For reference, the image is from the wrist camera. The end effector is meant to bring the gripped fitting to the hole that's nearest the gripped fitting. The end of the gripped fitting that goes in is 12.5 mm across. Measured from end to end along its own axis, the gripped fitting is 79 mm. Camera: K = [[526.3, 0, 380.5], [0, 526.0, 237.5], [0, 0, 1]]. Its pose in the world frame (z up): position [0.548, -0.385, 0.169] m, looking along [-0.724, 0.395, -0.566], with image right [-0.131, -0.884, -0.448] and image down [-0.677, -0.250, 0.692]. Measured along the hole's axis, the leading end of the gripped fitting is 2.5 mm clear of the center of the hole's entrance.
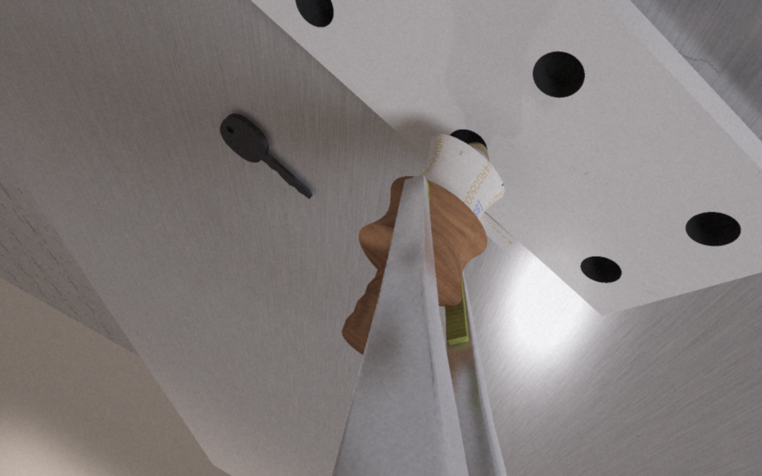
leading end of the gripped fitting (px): x=477, y=150
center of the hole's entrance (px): x=467, y=146
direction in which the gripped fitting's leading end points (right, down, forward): [0.45, -0.69, 0.57]
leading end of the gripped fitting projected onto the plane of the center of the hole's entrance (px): x=479, y=146
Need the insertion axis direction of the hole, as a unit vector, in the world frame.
[0.00, 0.00, -1.00]
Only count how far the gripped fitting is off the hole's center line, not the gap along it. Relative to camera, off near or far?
Near
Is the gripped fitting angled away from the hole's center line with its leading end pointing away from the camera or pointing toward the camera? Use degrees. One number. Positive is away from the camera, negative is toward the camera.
0
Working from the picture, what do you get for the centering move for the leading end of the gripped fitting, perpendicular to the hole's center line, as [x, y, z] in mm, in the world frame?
[-1.1, 4.3, 0.0]
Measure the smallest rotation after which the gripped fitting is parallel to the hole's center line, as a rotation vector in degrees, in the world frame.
[0, 0, 0]
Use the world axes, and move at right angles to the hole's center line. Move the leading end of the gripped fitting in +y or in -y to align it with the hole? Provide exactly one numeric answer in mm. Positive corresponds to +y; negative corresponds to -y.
4
